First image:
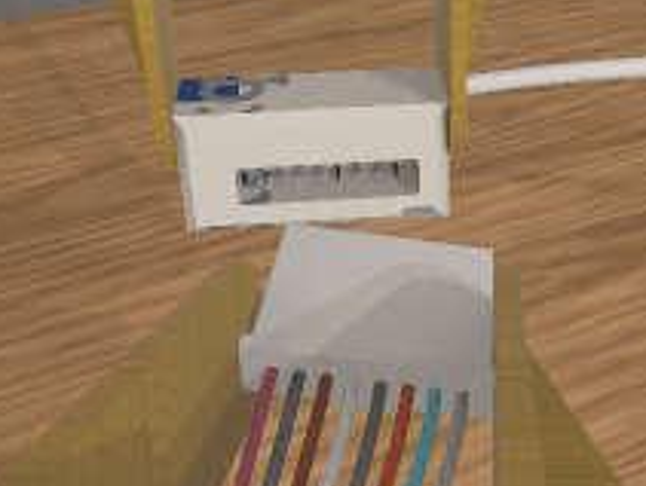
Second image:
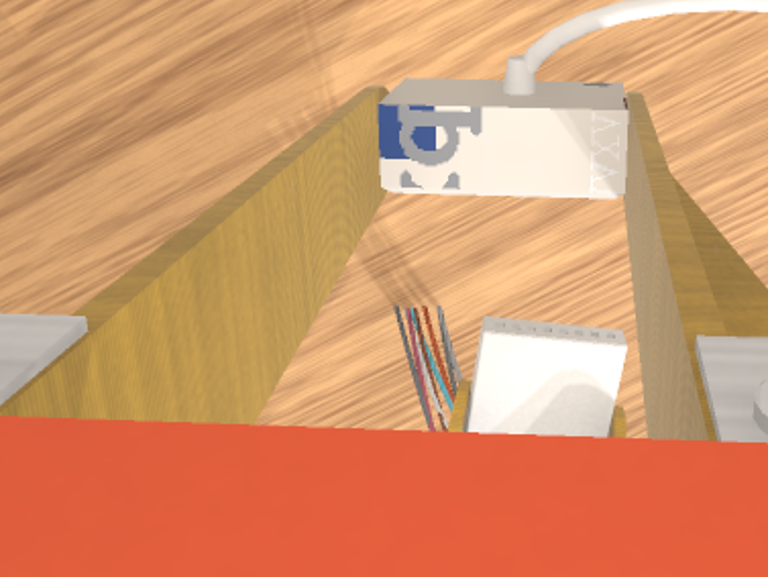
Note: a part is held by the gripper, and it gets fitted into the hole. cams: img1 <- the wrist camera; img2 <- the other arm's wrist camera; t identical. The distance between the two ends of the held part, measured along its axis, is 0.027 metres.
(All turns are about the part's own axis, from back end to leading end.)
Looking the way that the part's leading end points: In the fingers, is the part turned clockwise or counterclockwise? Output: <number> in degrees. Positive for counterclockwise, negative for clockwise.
-7

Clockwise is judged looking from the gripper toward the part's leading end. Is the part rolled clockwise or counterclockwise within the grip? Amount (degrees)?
Clockwise, 7°

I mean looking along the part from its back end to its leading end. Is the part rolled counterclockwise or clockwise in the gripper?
Clockwise

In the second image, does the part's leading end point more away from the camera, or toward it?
Toward
